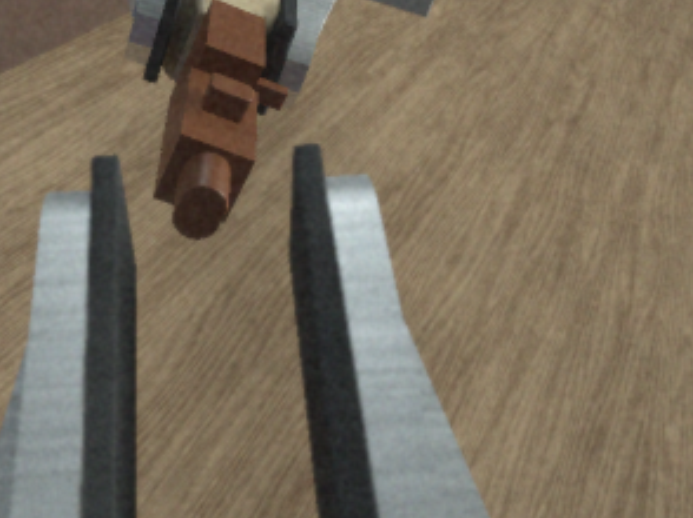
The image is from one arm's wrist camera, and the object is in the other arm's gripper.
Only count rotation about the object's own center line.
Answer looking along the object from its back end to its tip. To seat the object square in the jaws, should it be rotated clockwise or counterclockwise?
Clockwise
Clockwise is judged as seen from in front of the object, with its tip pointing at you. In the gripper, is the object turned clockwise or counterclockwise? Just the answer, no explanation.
Clockwise
